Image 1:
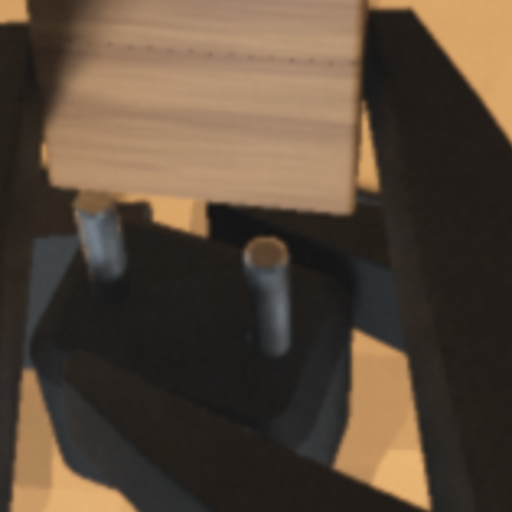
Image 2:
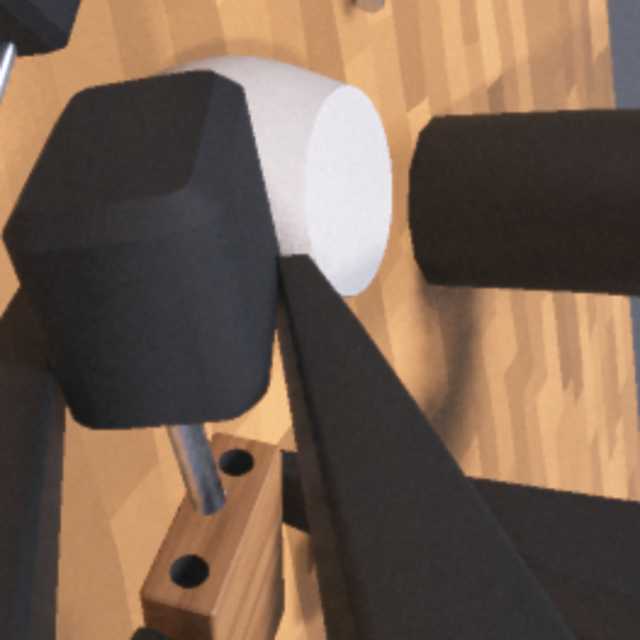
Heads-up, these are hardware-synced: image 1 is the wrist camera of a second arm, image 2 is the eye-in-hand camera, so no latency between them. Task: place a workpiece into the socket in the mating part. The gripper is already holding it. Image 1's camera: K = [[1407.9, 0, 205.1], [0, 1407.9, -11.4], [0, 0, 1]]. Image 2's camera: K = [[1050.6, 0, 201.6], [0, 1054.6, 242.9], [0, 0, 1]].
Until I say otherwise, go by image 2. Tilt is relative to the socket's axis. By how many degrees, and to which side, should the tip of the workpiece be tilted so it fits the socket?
9° to the left
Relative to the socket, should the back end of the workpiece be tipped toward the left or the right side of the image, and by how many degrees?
Toward the right side, 9 degrees
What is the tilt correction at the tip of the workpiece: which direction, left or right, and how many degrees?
Left, 9°
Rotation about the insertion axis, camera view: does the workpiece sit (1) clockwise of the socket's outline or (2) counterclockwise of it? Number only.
2
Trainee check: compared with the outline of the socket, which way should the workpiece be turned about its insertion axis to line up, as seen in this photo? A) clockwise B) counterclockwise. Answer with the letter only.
A
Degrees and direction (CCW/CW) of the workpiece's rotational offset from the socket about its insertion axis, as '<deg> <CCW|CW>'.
13 CCW
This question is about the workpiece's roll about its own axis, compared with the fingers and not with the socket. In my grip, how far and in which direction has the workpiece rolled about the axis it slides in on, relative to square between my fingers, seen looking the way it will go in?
10° clockwise
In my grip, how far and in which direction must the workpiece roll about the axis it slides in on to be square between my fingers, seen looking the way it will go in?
10° counterclockwise
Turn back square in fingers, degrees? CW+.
-10°
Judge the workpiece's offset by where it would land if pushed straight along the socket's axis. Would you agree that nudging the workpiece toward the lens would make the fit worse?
No
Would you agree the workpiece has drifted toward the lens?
No
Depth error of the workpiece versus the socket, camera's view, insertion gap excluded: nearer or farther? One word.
farther
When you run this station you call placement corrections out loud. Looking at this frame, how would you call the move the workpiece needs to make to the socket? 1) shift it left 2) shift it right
1
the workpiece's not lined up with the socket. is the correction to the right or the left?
to the left
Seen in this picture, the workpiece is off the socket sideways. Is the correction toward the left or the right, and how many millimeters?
Toward the left, 1.2 mm
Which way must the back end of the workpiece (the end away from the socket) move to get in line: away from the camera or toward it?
Toward it
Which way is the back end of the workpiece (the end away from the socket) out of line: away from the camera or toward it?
Away from the camera
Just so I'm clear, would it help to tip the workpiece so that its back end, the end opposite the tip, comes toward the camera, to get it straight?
Yes
